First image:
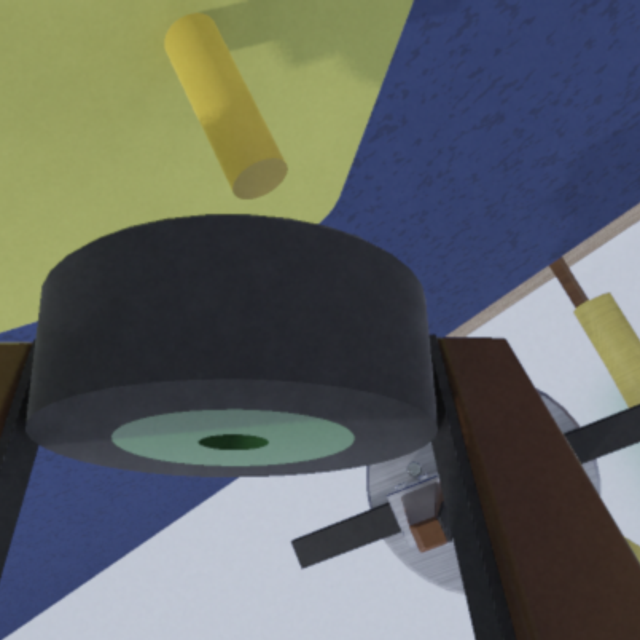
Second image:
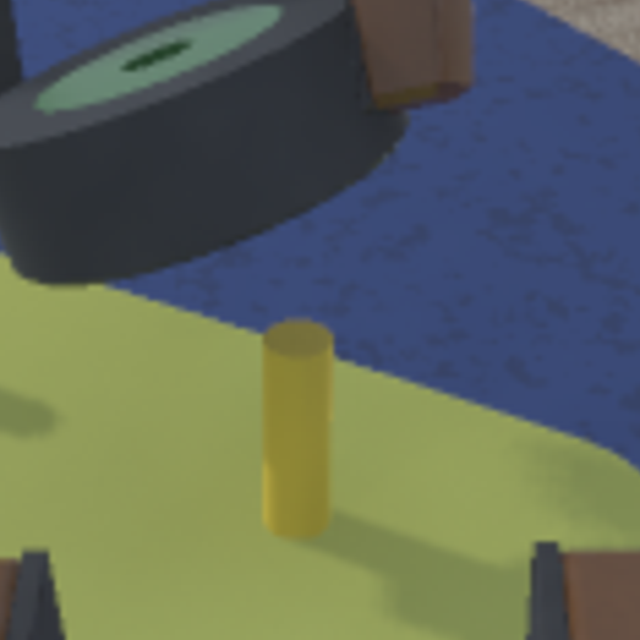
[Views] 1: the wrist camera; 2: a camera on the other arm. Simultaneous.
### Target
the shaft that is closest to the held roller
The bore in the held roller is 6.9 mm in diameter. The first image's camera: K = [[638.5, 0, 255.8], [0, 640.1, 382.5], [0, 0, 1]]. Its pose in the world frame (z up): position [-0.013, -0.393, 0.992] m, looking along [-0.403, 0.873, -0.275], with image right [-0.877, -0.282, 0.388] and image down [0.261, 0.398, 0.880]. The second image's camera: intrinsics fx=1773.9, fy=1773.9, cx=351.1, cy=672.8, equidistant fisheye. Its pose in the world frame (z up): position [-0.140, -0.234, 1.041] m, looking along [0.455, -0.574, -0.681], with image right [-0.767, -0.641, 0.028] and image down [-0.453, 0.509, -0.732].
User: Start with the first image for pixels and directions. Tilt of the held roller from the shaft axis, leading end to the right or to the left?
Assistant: right

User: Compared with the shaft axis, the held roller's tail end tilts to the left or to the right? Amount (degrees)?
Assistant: 22° left

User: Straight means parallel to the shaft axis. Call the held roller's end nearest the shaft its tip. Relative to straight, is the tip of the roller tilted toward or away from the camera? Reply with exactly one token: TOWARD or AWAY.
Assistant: AWAY

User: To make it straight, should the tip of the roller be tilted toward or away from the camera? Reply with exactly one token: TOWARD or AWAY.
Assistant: TOWARD

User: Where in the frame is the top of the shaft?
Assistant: (260, 179)

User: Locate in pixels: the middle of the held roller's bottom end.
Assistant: (234, 314)

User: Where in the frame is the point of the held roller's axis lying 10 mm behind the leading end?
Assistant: (234, 407)

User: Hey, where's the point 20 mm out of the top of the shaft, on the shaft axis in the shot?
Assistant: (336, 335)

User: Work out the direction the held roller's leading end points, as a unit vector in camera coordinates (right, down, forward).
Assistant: [0.00, -0.95, 0.32]

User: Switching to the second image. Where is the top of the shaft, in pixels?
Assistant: (298, 338)

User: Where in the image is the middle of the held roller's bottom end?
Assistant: (211, 191)

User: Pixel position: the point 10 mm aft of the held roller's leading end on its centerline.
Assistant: (171, 92)

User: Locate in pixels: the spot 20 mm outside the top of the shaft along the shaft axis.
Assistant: (301, 145)

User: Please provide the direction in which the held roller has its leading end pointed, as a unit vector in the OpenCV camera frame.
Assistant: [0.32, 0.79, 0.52]

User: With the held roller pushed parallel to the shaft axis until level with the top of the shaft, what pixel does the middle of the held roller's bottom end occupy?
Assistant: (213, 320)

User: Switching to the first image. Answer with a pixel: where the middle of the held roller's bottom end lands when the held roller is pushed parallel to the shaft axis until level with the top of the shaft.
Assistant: (187, 207)
